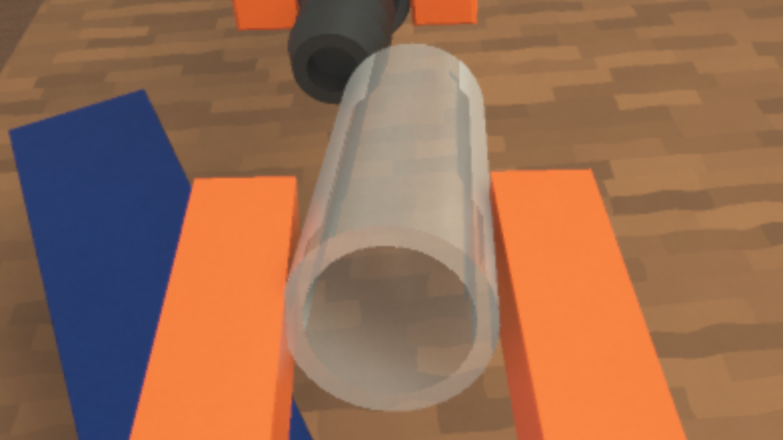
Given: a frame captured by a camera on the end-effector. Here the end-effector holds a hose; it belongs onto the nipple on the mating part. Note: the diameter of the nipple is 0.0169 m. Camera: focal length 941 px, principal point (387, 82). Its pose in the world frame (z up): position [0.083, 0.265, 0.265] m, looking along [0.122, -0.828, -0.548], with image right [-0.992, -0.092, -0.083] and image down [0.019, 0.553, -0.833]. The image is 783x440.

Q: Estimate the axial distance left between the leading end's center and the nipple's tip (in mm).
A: 7.4 mm
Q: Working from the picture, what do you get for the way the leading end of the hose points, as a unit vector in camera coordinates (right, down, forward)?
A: [0.07, -0.36, 0.93]
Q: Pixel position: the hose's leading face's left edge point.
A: (343, 95)
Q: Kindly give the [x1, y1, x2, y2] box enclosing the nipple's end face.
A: [291, 33, 373, 104]
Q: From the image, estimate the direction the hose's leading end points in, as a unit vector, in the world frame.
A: [0.04, -0.97, -0.22]
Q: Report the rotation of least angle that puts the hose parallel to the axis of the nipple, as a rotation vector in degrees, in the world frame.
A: [-11, 0, -2]
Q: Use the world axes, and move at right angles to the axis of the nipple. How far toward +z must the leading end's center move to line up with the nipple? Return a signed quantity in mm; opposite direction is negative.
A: 3.1
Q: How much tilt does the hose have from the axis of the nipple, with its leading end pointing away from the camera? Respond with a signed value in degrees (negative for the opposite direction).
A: 11
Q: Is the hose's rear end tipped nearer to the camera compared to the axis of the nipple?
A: yes
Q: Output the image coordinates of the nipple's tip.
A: (332, 69)
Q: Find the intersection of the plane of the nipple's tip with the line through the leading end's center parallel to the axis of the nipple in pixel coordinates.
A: (416, 84)
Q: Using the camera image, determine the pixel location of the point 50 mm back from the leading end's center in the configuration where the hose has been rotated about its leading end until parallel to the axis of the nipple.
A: (379, 366)
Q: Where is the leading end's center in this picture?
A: (412, 110)
